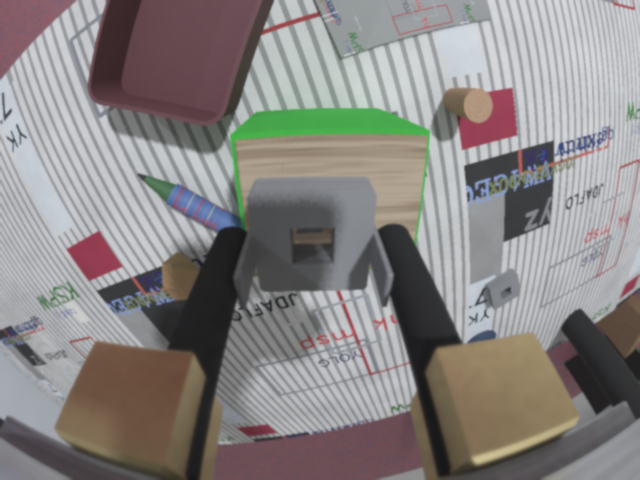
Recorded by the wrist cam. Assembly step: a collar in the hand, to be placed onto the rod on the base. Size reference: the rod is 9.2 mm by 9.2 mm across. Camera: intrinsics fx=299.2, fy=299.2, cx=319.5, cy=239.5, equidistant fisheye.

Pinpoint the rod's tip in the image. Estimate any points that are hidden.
(309, 221)

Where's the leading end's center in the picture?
(312, 227)

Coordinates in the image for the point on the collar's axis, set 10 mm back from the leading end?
(312, 243)

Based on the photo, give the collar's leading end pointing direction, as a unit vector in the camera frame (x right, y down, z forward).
[-0.03, -0.54, 0.84]

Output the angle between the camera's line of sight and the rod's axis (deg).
27°

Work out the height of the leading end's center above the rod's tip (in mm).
2.6 mm

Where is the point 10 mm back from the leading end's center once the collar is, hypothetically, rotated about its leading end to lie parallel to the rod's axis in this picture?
(314, 242)

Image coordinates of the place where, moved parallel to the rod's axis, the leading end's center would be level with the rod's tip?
(312, 223)

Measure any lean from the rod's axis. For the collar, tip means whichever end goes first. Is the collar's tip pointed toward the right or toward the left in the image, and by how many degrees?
Toward the right, 3°

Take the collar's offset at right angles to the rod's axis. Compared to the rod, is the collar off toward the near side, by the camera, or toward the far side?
Toward the far side, 0.9 mm.

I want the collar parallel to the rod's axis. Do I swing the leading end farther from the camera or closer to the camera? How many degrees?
Farther, 2°

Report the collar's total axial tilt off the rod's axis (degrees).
3°
